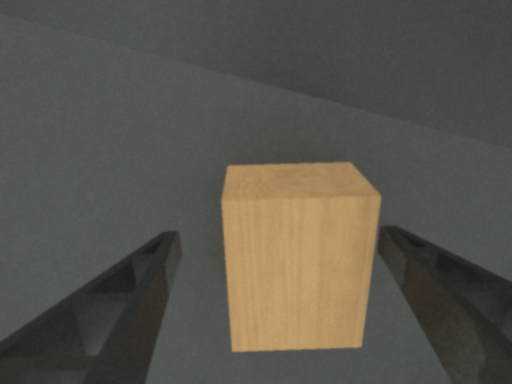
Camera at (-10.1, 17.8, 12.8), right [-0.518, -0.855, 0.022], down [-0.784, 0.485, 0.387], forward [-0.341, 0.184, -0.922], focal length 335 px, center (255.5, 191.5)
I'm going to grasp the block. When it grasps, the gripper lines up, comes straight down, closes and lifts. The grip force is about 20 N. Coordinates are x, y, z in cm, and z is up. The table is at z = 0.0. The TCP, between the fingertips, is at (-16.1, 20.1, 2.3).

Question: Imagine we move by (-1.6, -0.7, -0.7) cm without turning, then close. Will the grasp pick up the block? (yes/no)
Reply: yes
